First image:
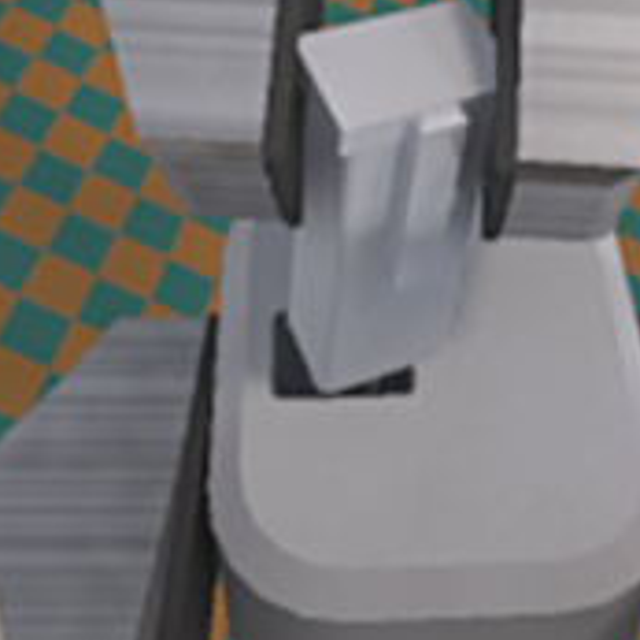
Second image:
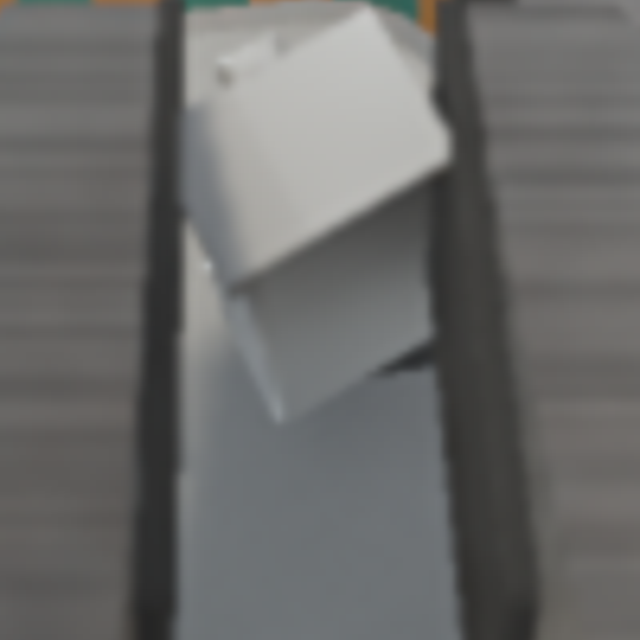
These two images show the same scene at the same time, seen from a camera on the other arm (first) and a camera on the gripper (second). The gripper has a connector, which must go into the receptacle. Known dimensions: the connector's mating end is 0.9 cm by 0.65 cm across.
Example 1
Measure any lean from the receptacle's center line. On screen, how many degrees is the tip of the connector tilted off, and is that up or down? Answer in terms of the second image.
2°, down

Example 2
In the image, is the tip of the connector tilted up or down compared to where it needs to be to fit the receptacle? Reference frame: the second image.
down

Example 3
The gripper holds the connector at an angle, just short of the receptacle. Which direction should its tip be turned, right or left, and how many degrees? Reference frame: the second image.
Left, 5 degrees

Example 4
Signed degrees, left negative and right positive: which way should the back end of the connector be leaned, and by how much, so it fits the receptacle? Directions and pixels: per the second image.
+5°

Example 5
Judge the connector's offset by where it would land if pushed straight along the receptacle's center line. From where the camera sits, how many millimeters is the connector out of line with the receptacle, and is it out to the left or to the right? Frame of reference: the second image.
1.4 mm, to the left

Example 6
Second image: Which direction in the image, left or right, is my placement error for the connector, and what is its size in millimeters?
Left, 1.4 mm

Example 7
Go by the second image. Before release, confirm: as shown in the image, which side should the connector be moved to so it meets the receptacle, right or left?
Right

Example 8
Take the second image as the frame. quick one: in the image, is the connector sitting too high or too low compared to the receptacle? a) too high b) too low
b

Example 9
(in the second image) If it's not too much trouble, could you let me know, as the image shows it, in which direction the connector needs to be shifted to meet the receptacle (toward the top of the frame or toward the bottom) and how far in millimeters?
Toward the top of the frame, 1.0 mm

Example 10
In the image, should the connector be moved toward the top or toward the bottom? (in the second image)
Top

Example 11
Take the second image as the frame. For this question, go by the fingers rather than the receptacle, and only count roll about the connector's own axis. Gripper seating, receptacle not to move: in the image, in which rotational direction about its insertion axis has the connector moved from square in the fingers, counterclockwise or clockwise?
Counterclockwise

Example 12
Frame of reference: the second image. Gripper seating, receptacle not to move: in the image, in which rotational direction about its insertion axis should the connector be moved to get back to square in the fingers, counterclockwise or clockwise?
Clockwise

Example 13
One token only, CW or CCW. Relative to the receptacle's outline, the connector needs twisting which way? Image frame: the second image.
CW

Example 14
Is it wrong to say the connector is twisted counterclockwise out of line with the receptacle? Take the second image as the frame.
No
